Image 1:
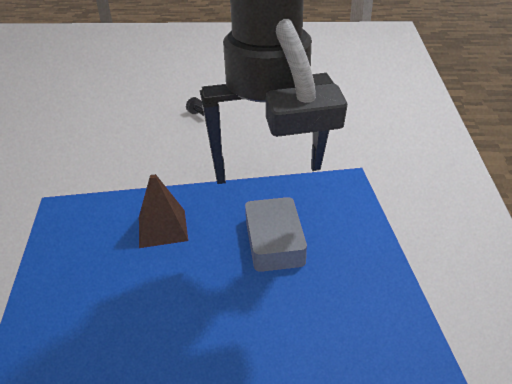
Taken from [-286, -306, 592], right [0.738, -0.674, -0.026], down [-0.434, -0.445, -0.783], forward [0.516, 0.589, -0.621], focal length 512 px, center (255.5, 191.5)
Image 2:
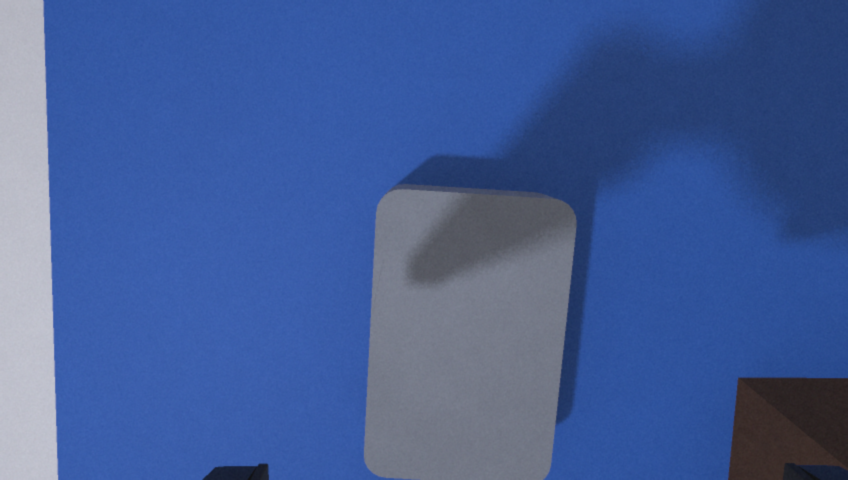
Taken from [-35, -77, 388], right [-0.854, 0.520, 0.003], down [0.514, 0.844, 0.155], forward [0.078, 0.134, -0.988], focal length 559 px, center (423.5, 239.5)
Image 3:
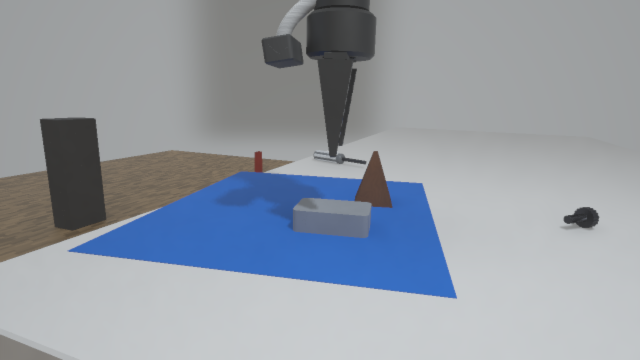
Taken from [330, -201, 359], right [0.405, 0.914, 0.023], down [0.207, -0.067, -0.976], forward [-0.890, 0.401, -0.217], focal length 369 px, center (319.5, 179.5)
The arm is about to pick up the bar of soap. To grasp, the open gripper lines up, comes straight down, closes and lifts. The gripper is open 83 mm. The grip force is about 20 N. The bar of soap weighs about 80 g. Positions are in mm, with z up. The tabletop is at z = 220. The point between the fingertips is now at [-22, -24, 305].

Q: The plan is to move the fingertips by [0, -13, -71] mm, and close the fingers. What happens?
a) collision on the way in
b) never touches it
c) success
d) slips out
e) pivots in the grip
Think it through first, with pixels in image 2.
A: Open fingertips: [309, 299] and [601, 299]
Their height above the table: 14 mm
Way in: clear.
The fingers overlap it by 10 mm from their tips.
Width at the pads: 51 mm
Once gripped, the pads press on it head-on.
Weight: about 80 g
Center of mass: [463, 330], 10 mm horizontally from the middle of where it's gripped
The pads can hold that.
Answer: c
